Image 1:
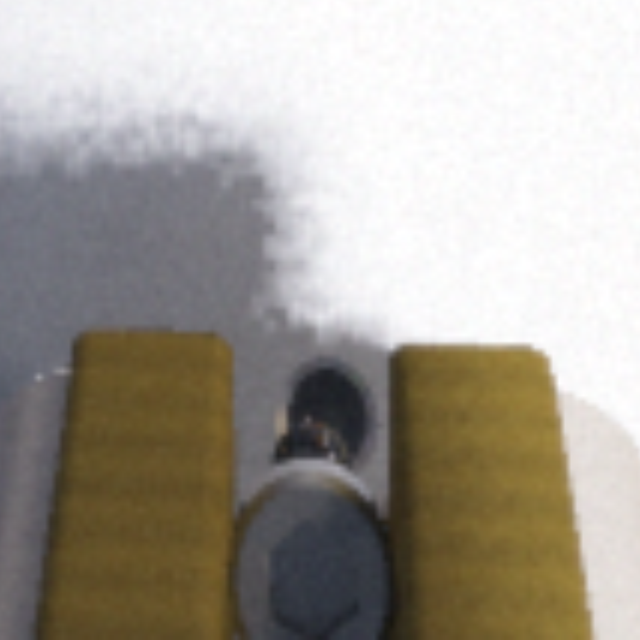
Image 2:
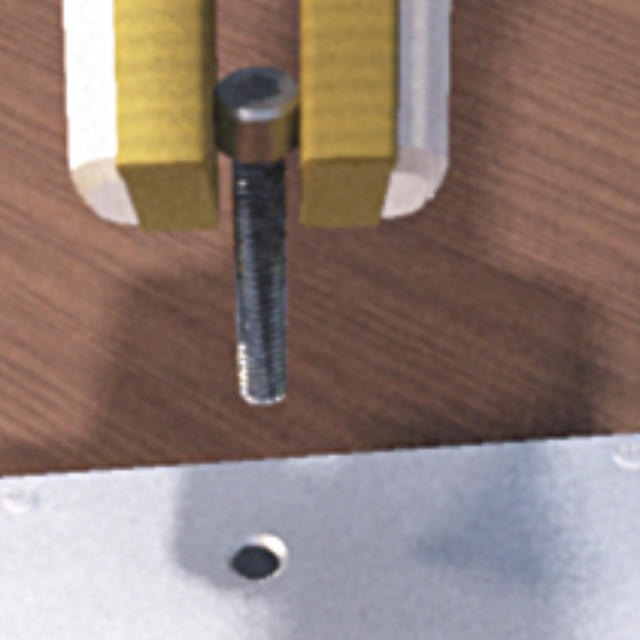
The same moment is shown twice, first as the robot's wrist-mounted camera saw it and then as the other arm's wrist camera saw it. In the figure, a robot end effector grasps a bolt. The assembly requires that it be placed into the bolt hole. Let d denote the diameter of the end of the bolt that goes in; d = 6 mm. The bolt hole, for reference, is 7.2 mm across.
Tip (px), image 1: (311, 470)
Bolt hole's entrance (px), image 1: (327, 420)
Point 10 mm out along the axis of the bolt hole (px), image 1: (324, 436)
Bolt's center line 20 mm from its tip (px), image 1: (311, 523)
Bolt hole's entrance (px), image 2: (256, 557)
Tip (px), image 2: (263, 389)
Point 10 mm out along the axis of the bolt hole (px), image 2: (257, 504)
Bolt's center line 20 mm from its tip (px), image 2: (259, 239)
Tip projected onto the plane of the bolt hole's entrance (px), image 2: (259, 559)
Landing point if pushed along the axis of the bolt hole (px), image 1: (322, 415)
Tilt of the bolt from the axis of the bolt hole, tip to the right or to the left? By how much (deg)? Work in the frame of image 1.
Left, 2°
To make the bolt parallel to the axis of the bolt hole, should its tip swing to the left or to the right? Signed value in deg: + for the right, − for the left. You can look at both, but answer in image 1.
2
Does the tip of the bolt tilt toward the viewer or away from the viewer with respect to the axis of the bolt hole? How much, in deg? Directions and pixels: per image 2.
0°
